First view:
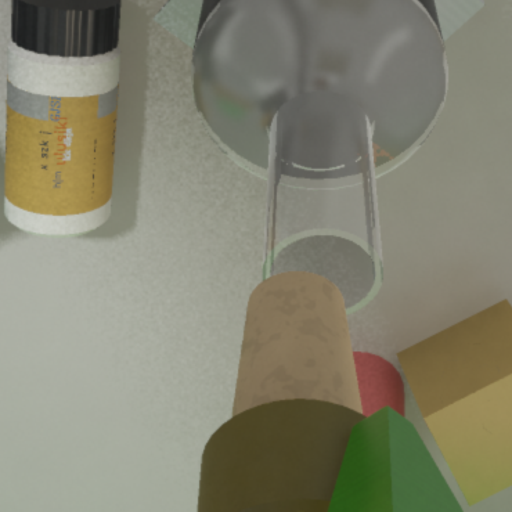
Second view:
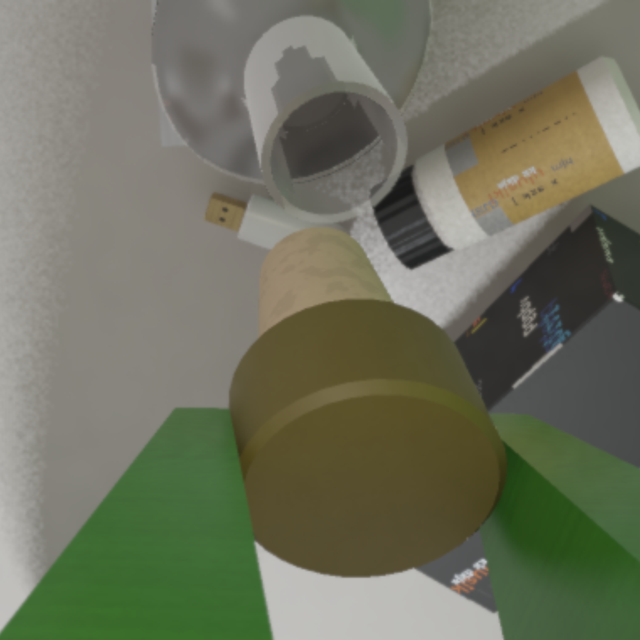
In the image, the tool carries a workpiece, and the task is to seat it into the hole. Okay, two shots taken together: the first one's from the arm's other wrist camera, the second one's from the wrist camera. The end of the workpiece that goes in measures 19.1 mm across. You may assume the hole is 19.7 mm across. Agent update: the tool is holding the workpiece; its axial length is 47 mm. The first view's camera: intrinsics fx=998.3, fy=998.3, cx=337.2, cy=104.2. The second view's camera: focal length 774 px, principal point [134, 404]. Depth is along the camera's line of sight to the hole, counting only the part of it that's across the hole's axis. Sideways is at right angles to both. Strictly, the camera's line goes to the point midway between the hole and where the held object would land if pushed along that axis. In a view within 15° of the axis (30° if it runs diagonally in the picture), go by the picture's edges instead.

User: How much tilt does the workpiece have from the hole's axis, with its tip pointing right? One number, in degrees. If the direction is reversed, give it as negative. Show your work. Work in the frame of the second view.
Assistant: Tip at [313, 277]
30 mm back along its center line: [343, 397]
If it were straight, that would be at [347, 399]
The difference has a component of 2.4 px left
At about 8.83 px/mm, that's 2.4 / 8.83 = 0.3 mm
Its rear end leans asin(0.3 / 30) = 1° that way, so its tip points right
=> 1
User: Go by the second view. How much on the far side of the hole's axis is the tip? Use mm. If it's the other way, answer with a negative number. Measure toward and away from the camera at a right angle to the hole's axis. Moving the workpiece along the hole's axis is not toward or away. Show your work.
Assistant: The second view: tip at [313, 277], hole at [333, 156]
The first view: tip at [296, 307], hole at [322, 275]
Let g be the gap along the axis, d the offset away from the second view's camera, and s the offset to the right in the second view
s ≈ -8.4 mm
In the second view it looks 14.5 mm out along the axis: 0.38 g + 0.92 d + 0.08 s = 14.5
In the first view it looks 5.1 mm out along the axis: 0.68 g - 0.29 d + 0.67 s = 5.1
Solving: g = 19.4 mm, d = 8.5 mm
=> 8.5
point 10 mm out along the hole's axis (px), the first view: [323, 313]
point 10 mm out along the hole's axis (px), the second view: [343, 180]
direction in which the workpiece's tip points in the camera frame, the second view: [0.07, -0.60, 0.80]
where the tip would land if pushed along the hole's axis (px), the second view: [298, 222]
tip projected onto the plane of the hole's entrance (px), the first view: [297, 230]
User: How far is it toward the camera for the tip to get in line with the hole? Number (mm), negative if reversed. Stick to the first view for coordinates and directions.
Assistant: -11.0
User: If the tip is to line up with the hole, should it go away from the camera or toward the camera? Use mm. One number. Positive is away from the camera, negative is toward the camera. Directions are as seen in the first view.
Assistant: 11.0
